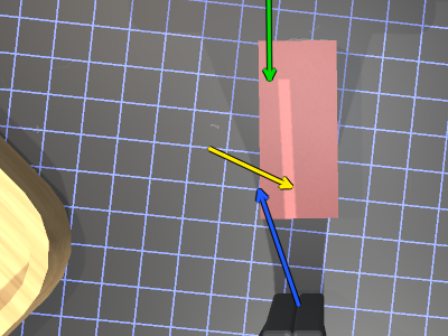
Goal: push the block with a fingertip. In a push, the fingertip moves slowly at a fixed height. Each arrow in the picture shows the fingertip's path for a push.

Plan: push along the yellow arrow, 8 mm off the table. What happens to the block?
It slides, and turns counterclockwise by about 30° (seen from above).

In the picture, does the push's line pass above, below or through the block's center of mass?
Below it

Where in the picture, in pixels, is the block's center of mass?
[300, 127]

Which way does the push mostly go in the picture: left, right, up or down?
right

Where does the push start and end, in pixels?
From [209, 148] to [290, 186]
